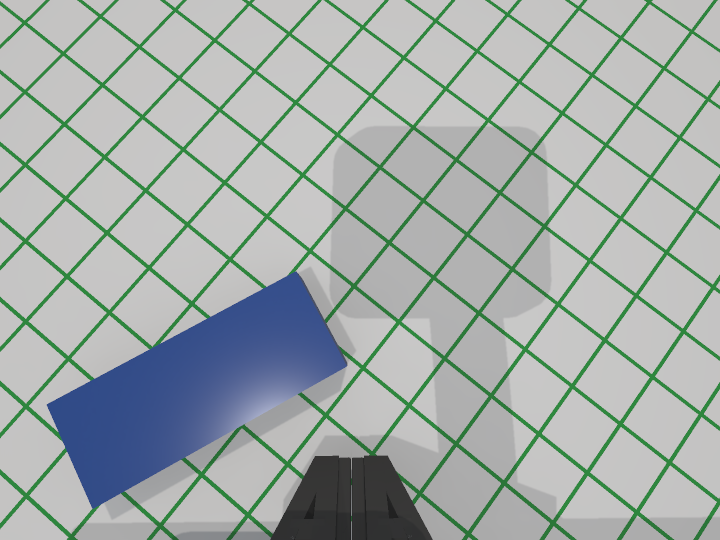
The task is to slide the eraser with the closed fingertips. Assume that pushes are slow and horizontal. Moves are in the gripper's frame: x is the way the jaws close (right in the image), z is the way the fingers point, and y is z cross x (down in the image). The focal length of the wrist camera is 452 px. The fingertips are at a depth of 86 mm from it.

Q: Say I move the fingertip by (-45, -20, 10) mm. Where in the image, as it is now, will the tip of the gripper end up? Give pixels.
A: (124, 367)

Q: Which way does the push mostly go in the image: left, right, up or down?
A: left

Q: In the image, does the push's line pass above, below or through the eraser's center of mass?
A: Below it

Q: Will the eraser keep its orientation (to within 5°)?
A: No.
